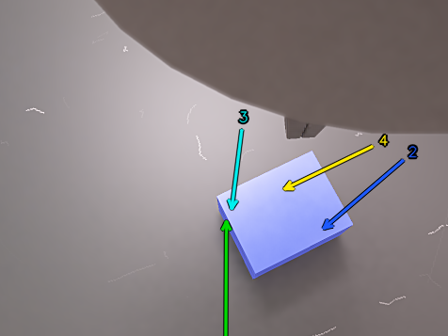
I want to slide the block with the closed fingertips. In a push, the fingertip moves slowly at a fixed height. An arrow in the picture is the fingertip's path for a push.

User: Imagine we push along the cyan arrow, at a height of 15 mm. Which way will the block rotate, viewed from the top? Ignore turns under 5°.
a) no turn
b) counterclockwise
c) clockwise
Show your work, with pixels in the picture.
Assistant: The push goes from (241, 130) to (231, 208).
In the picture, it goes mostly down.
The center of mass is at (281, 216).
The push's line passes left of the center of mass.
Pushing down, left of the center of mass, turns it counterclockwise.
Answer: b
